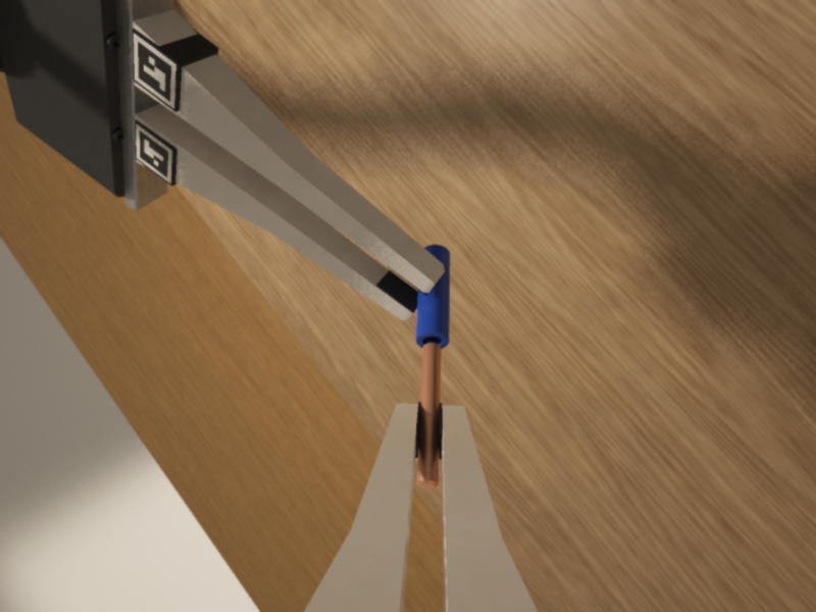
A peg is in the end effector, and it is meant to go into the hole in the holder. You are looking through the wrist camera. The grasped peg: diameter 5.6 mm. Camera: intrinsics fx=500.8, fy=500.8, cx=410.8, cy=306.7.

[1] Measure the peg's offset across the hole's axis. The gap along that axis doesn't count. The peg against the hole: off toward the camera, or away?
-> away
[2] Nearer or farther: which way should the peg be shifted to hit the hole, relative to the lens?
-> Nearer
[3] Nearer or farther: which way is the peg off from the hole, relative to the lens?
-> Farther
